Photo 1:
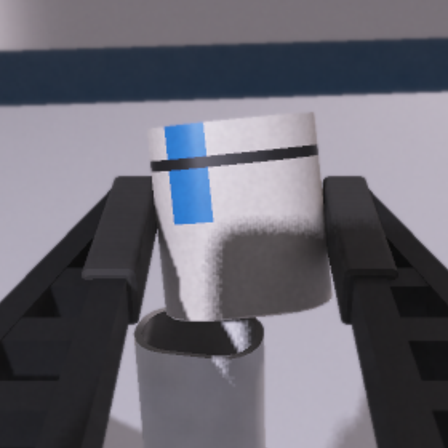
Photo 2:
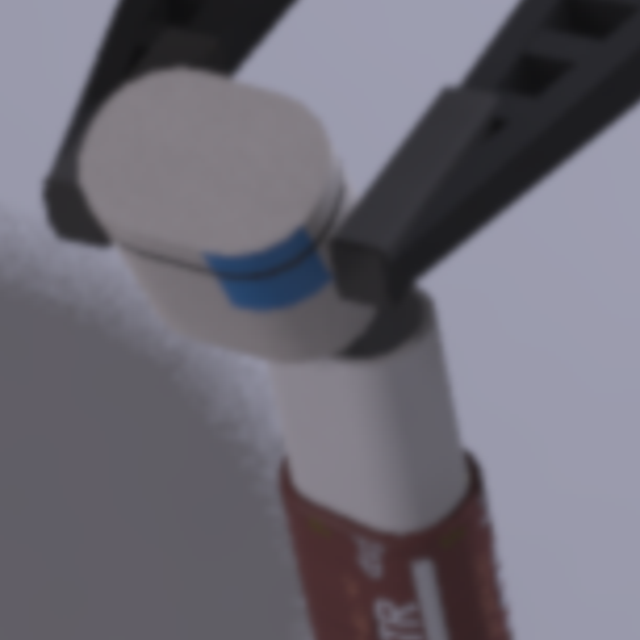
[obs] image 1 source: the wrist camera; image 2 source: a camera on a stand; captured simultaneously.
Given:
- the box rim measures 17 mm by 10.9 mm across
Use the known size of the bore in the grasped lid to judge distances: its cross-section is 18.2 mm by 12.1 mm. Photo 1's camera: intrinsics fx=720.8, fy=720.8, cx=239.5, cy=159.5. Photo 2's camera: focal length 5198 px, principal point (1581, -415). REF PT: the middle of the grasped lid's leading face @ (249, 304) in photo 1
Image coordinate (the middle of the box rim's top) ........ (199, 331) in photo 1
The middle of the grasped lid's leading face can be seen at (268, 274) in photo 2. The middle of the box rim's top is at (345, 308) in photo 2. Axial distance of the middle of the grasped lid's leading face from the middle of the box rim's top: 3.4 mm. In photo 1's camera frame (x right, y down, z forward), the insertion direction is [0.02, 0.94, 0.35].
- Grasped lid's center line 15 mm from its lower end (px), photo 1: (237, 189)
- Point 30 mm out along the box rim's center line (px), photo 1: (188, 111)
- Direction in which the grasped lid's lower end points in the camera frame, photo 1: [0.10, 0.99, 0.02]
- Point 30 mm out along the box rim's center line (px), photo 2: (295, 67)
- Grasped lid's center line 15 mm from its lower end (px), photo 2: (229, 204)
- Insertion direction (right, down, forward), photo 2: [0.00, 0.78, 0.62]
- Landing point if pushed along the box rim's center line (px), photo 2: (274, 301)
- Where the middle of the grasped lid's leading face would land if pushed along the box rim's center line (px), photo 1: (249, 326)
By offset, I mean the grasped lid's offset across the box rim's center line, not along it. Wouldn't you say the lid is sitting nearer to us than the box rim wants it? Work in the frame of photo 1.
No
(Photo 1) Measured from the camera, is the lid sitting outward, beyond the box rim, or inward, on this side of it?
Outward
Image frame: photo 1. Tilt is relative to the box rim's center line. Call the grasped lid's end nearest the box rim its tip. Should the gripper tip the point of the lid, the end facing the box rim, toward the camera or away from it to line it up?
Away from it
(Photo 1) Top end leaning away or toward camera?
away
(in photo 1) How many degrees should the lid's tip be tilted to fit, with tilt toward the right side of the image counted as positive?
-4.0°
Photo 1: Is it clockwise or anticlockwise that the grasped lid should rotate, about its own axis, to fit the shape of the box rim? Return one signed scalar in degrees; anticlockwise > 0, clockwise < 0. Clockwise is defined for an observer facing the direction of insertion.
-11.7
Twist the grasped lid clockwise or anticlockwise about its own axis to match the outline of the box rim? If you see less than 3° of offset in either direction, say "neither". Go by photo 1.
Clockwise
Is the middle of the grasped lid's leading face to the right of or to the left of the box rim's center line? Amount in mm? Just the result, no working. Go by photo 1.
6.7 mm right
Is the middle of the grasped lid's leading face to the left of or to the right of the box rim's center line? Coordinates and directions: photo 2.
Left
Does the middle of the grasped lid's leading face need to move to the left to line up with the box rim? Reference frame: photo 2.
No
